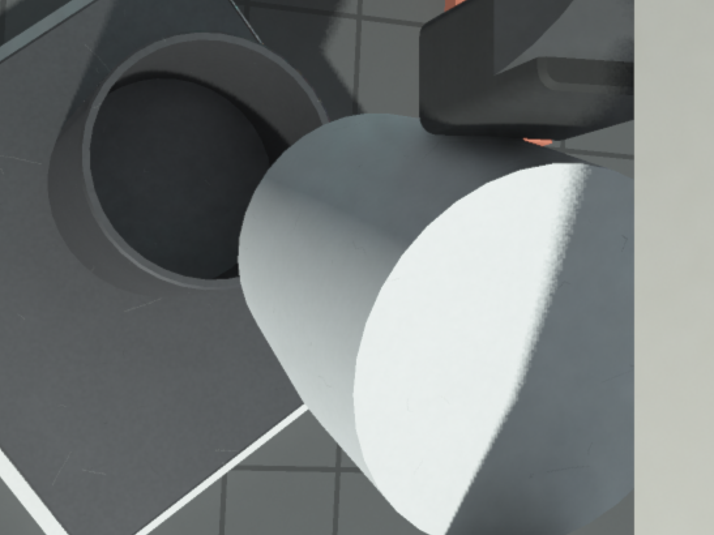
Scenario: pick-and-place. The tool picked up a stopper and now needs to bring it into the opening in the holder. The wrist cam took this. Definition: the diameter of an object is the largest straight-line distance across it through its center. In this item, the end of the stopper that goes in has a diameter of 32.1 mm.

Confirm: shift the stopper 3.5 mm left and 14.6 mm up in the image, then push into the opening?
Not yet. Swing the stopper's back end 9° left and 19° up in the image, pivoting on its leading end. Then make that move, and slide it straight in.
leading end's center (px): (365,244)
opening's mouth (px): (212,159)
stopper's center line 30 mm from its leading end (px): (511,343)
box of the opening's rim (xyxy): [89, 40, 329, 279]
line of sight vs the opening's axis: 12°
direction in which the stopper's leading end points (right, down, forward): [-0.49, -0.33, 0.81]
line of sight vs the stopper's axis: 30°
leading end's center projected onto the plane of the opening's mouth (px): (238,269)
